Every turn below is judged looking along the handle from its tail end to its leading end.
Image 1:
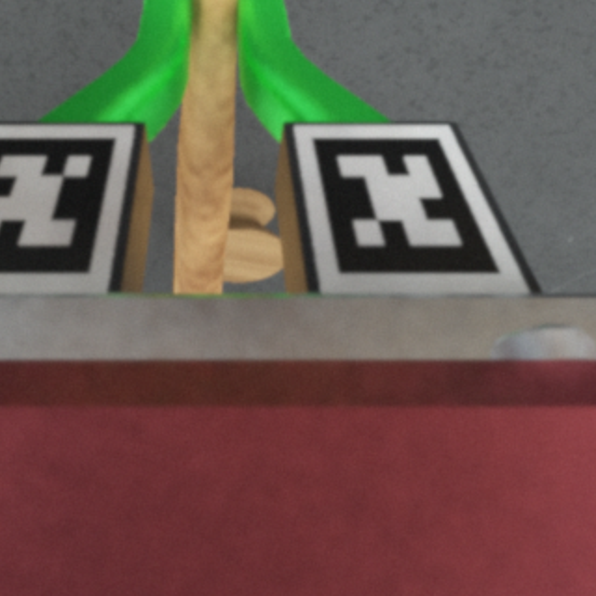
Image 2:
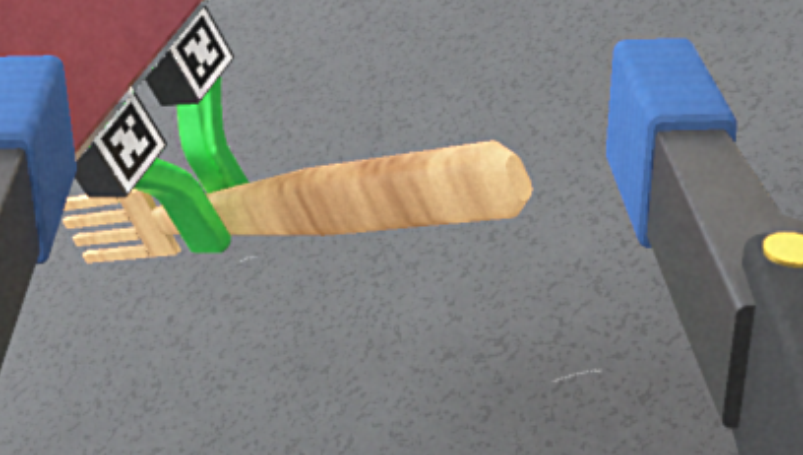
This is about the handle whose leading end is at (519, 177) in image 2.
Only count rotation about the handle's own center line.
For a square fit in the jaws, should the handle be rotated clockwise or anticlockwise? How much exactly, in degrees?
11° clockwise

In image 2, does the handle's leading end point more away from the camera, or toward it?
Toward

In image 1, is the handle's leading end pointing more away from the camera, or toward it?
Away

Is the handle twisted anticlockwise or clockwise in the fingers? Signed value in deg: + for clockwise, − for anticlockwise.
-11
